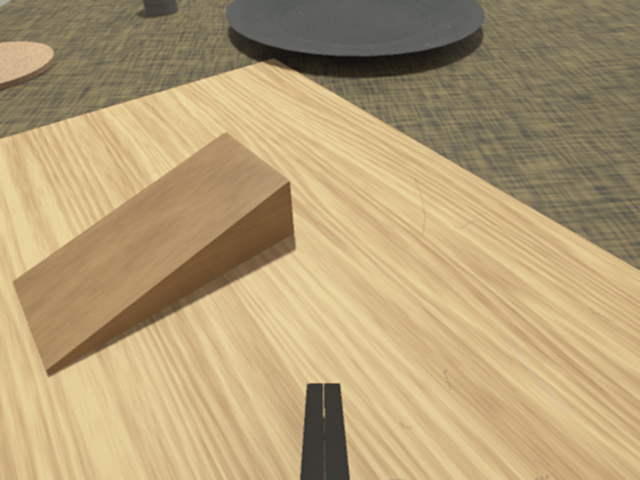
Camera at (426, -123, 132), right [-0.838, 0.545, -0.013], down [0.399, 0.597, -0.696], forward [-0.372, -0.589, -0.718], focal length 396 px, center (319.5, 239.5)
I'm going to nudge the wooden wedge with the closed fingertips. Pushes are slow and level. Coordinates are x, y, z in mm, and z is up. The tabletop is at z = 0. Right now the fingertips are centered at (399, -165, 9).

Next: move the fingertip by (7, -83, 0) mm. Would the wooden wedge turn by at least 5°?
No
